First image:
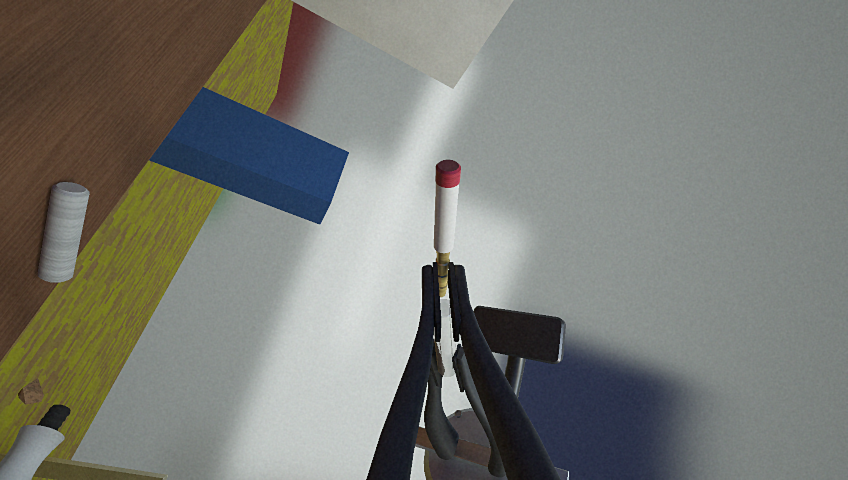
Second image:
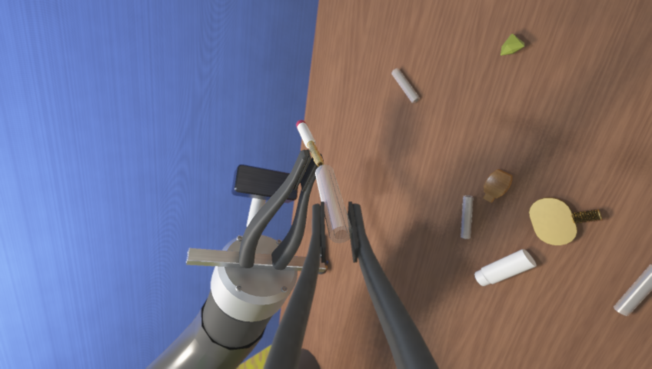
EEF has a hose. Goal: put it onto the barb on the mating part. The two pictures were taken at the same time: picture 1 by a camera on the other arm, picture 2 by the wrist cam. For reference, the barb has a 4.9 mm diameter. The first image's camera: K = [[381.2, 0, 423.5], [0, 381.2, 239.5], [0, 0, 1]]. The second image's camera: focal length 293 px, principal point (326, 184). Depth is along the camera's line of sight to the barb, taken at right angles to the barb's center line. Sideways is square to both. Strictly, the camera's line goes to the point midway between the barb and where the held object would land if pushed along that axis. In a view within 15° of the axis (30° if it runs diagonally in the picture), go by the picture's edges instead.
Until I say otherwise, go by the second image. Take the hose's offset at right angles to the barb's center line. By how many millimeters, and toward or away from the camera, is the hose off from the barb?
2.1 mm toward the camera.

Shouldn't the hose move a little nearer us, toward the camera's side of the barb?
No

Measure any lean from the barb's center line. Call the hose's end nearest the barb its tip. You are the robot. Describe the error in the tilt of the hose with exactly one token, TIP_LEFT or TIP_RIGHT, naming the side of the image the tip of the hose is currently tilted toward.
TIP_RIGHT
